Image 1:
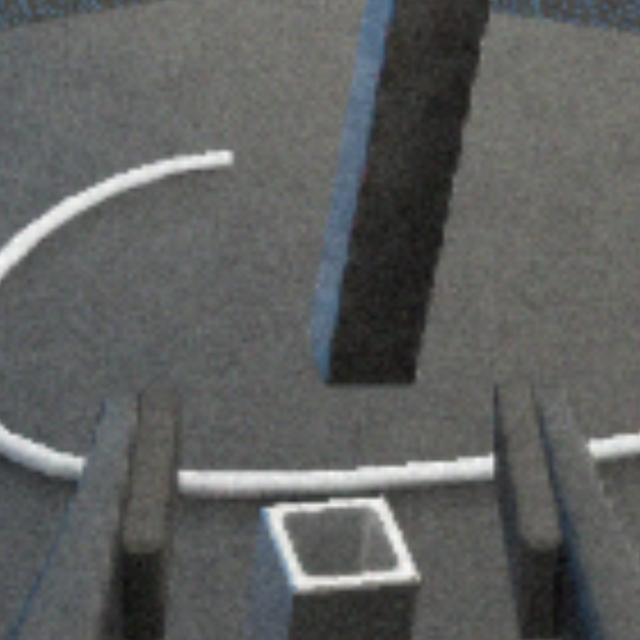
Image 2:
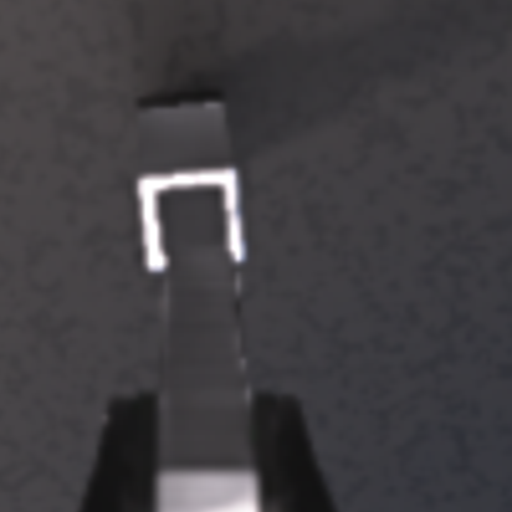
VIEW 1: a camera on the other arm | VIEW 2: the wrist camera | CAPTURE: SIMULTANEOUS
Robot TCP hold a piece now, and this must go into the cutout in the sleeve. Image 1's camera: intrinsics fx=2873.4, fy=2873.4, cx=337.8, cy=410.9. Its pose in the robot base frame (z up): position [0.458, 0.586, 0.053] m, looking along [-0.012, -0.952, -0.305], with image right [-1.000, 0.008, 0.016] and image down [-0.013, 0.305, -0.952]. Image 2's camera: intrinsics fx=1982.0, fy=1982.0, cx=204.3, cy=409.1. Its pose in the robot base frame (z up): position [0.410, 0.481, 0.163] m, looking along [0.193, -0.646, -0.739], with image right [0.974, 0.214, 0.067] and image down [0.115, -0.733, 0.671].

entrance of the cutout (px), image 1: (340, 541)
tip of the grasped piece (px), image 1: (361, 357)
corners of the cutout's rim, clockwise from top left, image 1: (277, 512), (375, 503), (404, 570), (304, 580)
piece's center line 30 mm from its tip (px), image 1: (415, 69)
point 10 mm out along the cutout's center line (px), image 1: (353, 458)
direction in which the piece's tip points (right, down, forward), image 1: [-0.14, 0.78, 0.61]
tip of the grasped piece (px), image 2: (199, 281)
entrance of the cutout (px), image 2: (192, 219)
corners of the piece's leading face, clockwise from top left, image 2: (163, 247), (235, 246), (234, 314), (164, 315)
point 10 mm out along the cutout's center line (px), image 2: (194, 241)
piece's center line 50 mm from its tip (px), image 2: (204, 440)
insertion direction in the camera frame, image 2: [-0.04, -0.36, 0.93]
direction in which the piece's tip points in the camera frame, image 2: [-0.01, -0.36, 0.93]
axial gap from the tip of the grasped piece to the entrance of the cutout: 0.020 m
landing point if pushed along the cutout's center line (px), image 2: (194, 234)
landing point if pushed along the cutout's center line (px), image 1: (334, 528)
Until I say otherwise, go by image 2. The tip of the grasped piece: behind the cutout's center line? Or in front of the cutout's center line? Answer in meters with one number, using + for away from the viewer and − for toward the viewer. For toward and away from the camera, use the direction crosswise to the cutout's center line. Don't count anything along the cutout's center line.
0.002
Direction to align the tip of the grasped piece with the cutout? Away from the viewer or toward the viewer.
toward
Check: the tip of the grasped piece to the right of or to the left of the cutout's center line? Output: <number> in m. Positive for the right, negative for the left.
0.000
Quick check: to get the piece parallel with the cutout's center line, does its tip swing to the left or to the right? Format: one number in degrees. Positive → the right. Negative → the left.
-1
